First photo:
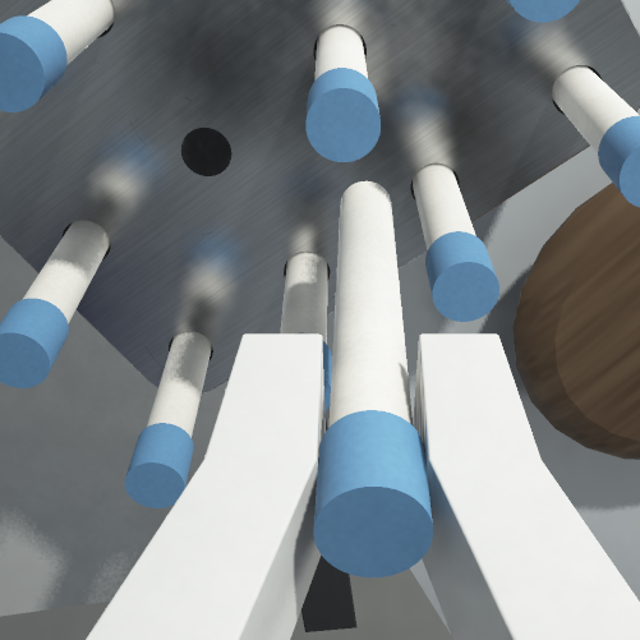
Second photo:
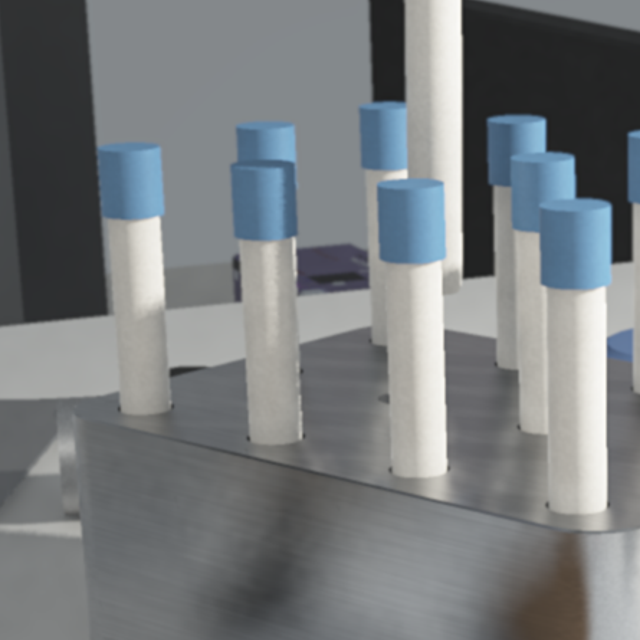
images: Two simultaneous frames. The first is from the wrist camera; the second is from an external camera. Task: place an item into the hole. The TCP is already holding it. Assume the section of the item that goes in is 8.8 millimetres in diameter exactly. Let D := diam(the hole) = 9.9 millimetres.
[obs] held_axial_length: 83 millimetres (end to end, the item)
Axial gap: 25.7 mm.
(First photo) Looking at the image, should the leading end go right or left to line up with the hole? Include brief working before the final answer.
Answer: Leading end at [365, 203], hole at [206, 152]
Gap along the axis ≈ 25.7 mm
Pushed straight in, it lands at [361, 154]
Its miss has a component of 153.6 px right
Scale that way ≈ 5.11 px/mm
Offset = 153.6 / 5.11 = 30.1 mm
So: left
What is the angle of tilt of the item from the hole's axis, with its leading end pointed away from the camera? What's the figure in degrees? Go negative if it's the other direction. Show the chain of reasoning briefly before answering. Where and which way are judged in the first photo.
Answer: Leading end at [365, 203]
50 mm back along its center line: [369, 347]
If it were straight, that would be at [380, 356]
The difference has a component of 7.7 px towards the camera
At about 7.08 px/mm, that's 7.7 / 7.08 = 1.1 mm
Its tail end leans asin(1.1 / 50) = 1° that way, so its leading end points away from the camera
So: 1
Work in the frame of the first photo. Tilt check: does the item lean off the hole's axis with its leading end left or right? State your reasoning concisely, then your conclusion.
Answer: Leading end at [365, 203]
50 mm back along its center line: [369, 347]
If it were straight, that would be at [380, 356]
The difference has a component of 12.9 px left
At about 8.13 px/mm, that's 12.9 / 8.13 = 1.6 mm
Its tail end leans asin(1.6 / 50) = 2° that way, so its leading end points right
So: right
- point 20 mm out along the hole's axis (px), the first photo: [192, 189]
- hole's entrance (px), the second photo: [405, 397]
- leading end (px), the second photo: [434, 291]
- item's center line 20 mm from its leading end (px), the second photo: [433, 169]
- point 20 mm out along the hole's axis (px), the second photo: [401, 288]
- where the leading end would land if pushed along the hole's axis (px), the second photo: [438, 441]
